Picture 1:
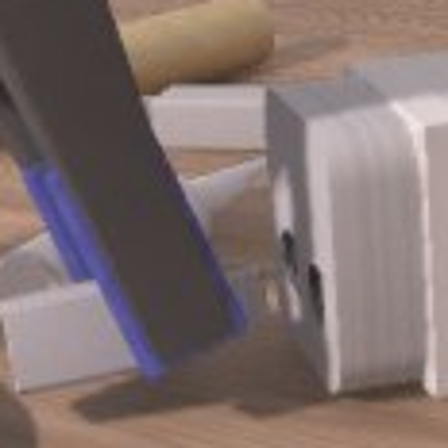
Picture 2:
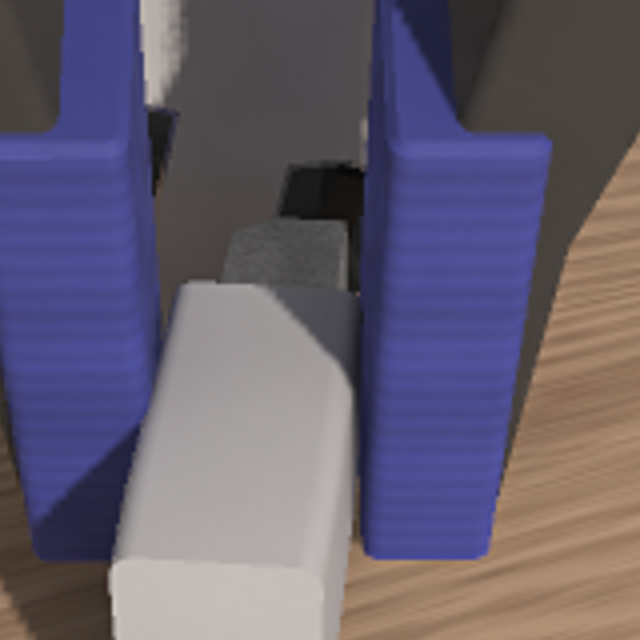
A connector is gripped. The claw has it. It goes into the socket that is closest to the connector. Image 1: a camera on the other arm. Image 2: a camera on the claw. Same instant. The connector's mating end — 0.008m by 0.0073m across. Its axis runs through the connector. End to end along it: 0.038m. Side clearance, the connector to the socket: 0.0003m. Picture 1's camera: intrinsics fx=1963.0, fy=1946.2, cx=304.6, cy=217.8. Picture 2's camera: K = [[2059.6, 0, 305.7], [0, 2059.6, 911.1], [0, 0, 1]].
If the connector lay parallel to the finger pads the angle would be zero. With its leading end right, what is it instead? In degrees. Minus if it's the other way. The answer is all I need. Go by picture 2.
6
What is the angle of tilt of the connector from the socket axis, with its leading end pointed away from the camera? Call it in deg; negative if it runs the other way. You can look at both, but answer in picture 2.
-4
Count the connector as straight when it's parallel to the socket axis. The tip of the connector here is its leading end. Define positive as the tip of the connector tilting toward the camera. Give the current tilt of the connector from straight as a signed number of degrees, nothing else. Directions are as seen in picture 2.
4
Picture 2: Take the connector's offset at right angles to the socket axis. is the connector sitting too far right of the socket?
no
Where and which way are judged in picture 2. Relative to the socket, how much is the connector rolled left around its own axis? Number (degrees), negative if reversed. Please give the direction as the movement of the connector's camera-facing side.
14
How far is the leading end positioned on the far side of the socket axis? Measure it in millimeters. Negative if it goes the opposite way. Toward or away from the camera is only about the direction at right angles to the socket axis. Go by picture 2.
0
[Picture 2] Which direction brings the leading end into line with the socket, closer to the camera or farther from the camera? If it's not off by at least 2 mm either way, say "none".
none
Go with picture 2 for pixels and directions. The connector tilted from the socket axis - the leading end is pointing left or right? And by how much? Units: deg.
1 degree right
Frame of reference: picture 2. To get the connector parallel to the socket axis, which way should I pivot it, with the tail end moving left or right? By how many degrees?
1 degree right
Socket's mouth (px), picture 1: (316, 291)
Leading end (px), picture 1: (262, 294)
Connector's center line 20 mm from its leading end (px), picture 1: (129, 322)
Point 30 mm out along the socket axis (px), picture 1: (115, 321)
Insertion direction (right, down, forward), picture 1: [0.97, -0.14, 0.22]
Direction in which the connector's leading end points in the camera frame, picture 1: [0.96, -0.20, 0.18]
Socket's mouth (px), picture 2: (338, 227)
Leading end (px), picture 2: (289, 273)
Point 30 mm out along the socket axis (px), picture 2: (312, 471)
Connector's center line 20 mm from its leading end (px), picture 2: (256, 458)
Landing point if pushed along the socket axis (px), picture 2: (297, 218)
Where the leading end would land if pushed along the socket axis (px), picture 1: (311, 287)
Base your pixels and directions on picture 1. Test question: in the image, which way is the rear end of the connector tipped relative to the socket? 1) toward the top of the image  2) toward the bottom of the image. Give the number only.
2
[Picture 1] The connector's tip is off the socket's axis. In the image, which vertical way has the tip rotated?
Up
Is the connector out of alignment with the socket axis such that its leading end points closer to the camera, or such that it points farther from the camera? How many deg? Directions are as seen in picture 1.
2 degrees closer
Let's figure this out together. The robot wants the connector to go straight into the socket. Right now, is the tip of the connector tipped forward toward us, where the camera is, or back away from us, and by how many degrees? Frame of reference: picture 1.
Forward toward us, 2 degrees.
